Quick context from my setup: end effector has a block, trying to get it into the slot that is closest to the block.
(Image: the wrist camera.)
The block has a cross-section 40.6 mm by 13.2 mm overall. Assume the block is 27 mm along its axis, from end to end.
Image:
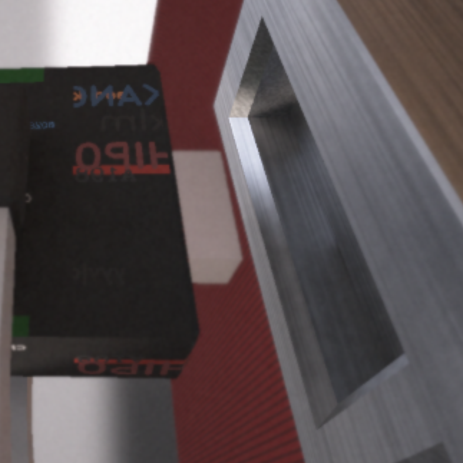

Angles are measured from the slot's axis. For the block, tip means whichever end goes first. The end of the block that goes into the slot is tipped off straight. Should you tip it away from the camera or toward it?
away
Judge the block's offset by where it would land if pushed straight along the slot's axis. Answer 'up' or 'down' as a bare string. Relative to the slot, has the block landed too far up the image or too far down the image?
down
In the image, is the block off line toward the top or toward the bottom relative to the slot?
Toward the bottom
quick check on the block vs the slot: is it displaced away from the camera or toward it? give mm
away from the camera, 7 mm
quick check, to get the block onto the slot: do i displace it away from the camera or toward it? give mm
toward the camera, 7 mm
